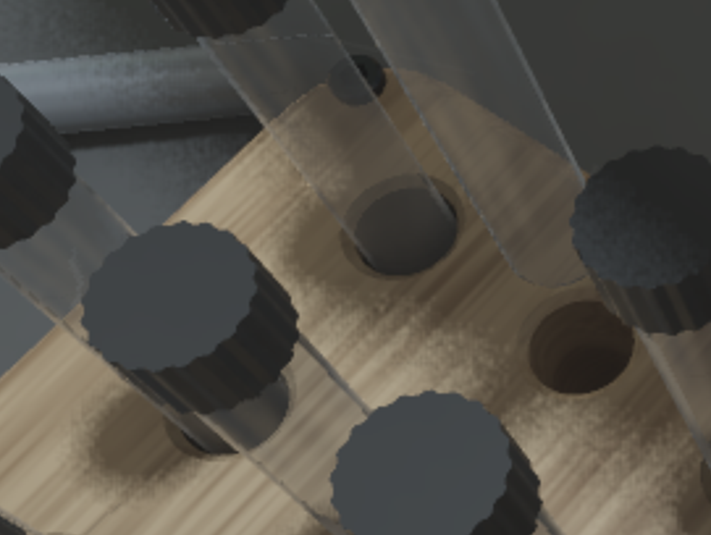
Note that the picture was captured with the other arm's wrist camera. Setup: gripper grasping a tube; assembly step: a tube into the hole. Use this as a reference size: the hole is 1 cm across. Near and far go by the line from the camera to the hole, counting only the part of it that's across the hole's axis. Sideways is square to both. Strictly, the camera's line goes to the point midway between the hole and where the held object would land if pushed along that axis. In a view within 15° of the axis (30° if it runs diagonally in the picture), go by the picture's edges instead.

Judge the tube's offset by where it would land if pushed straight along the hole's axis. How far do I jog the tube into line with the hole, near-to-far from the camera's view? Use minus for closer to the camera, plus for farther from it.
-2.2 mm

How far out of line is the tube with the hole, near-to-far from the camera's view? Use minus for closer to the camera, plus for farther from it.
+2.2 mm

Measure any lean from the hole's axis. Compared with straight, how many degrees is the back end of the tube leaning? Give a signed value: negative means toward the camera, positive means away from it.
+4.3°

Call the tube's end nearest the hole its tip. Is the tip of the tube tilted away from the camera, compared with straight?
No

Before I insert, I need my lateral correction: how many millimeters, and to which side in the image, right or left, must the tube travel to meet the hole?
2.8 mm, left
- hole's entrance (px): (578, 342)
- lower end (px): (560, 248)
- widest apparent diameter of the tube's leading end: 94 px
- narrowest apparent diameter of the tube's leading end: 73 px
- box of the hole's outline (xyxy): [525, 296, 631, 390]
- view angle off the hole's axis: 29.9°
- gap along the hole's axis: 12.7 mm
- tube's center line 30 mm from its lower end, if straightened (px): (452, 56)
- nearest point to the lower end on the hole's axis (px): (541, 281)
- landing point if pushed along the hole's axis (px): (595, 311)
